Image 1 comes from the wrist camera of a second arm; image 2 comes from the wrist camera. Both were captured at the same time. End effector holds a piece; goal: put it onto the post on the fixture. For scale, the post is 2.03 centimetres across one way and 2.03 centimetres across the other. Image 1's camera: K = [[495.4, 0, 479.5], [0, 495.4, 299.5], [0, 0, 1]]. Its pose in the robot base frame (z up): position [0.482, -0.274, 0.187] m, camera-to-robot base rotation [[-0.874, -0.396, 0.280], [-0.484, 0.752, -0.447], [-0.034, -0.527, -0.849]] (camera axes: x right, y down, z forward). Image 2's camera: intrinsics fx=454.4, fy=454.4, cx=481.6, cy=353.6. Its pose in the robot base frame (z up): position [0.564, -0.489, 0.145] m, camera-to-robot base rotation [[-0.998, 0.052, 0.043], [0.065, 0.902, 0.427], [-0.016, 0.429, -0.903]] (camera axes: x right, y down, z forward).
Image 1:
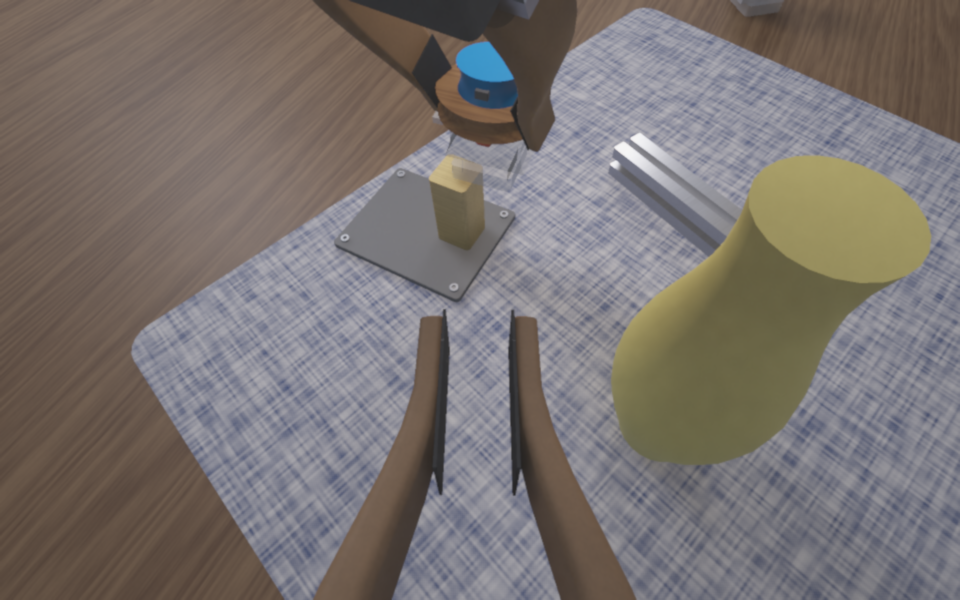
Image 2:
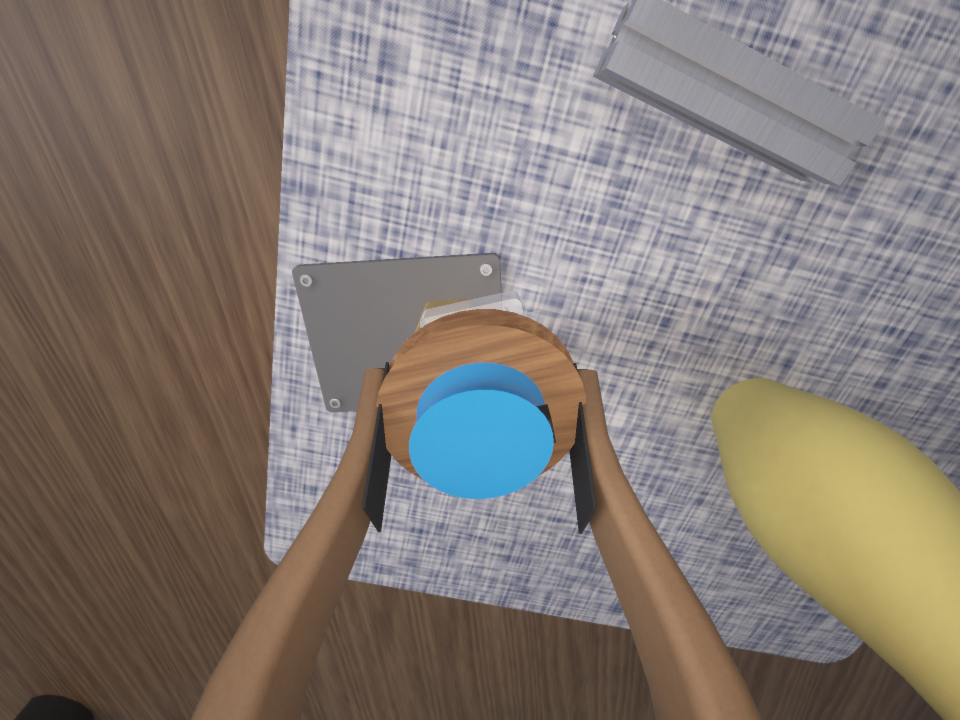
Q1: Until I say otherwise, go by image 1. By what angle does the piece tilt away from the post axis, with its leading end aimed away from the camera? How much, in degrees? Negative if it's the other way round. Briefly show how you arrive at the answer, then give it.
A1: If it were straight, the piece would be seen about 47° from end-on
It's seen about 48° from end-on
Its tail end leans 48 - 47 = 1° further from the camera, so its leading end points nearer to the camera
Answer: -1

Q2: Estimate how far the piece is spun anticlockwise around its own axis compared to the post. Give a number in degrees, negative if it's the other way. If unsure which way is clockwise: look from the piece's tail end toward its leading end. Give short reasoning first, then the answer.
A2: Across its leading end, its midline runs from (462, 158) to (519, 172)
Matched to the post, that would run from (464, 155) to (517, 175)
So it's rolled about 9° anticlockwise
Answer: 9

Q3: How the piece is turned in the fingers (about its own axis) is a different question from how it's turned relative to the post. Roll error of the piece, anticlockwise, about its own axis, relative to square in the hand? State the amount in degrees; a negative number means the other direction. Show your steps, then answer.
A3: Across its leading end, its midline runs from (462, 158) to (519, 172)
Square in the fingers, that would run from (465, 153) to (516, 176)
So it's rolled about 13° anticlockwise
Answer: 13

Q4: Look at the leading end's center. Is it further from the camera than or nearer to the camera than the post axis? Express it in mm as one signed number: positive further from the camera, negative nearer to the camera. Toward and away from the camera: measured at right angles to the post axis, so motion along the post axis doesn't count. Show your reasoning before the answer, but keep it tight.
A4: Image 1: leading end at (490, 165), post at (455, 172)
Image 2: leading end at (480, 344), post at (441, 374)
Let g be the gap along the axis, d the offset away from image 1's camera, and s the offset to the right in image 1
s ≈ 16.7 mm
In image 1 it looks 2.0 mm out along the axis: 0.72 g + 0.69 d - 0.03 s = 2.0
In image 2 it looks -11.5 mm out along the axis: 0.48 g - 0.59 d - 0.65 s = -11.5
Solving: g = 1.4 mm, d = 2.2 mm
Answer: 2.2

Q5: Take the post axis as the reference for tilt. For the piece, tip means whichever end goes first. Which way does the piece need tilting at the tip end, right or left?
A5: Right

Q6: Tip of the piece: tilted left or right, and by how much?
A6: Left by 2°

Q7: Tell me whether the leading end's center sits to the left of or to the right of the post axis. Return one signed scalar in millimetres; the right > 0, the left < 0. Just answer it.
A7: 16.7

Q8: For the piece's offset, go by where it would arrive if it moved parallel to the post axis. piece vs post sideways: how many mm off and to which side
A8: 16.7 mm, right
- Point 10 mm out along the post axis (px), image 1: (454, 156)
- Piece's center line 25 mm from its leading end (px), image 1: (491, 121)
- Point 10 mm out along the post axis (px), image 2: (438, 390)
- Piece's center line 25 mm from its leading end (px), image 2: (480, 382)
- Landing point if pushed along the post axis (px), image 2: (480, 342)
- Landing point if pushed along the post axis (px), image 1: (490, 167)

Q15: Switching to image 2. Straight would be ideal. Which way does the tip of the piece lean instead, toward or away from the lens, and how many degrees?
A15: Away from the lens, 2°

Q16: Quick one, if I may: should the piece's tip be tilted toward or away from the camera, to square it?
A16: Toward

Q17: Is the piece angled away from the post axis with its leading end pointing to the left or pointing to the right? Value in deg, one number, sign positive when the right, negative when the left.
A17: -1

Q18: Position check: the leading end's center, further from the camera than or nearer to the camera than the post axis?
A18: Nearer

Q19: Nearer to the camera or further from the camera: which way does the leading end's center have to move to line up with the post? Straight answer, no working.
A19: Further
